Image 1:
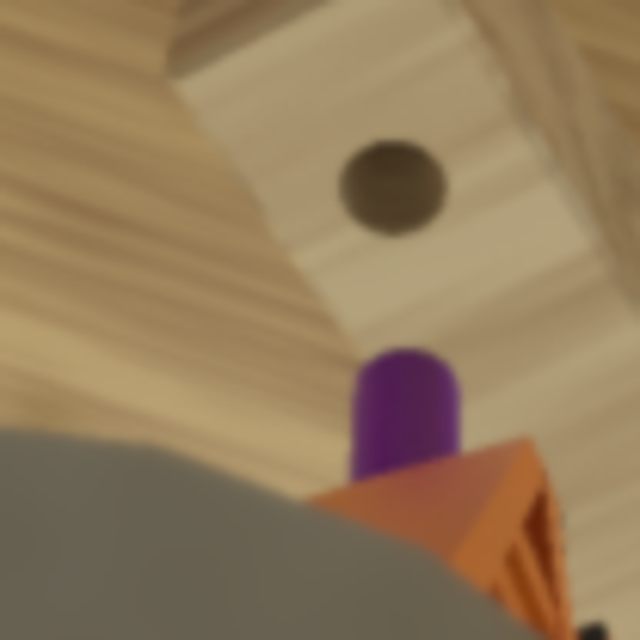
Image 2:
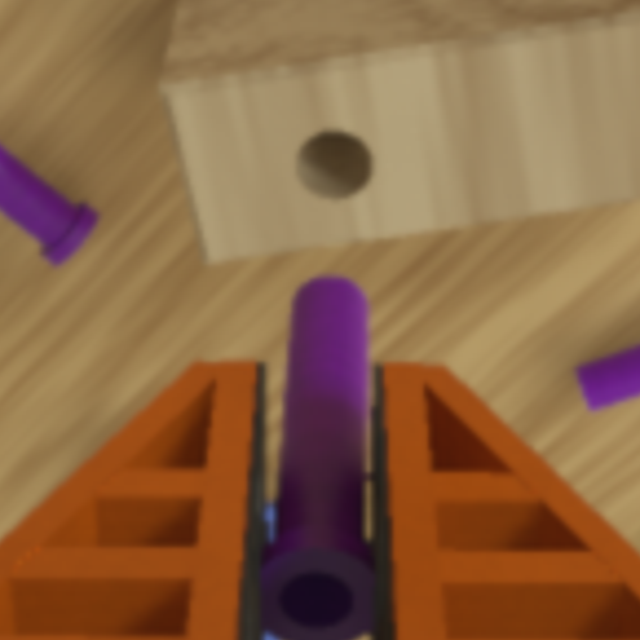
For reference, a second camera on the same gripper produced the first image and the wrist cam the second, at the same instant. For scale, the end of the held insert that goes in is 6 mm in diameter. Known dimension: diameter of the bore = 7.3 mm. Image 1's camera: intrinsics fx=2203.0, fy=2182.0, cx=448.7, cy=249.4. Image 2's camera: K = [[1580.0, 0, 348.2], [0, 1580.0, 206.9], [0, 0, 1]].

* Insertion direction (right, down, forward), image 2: [0.00, -0.49, 0.87]
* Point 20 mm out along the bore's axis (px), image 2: [331, 279]
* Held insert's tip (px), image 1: [406, 392]
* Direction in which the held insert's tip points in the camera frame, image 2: [0.01, -0.48, 0.88]
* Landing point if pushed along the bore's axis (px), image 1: [409, 181]
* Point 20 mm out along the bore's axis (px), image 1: [388, 344]
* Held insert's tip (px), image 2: [329, 307]
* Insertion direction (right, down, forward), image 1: [-0.01, -0.48, 0.88]
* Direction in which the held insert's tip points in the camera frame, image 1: [-0.01, -0.47, 0.88]
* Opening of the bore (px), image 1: [393, 188]
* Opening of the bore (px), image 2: [334, 165]
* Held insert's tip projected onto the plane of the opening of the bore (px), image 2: [333, 153]
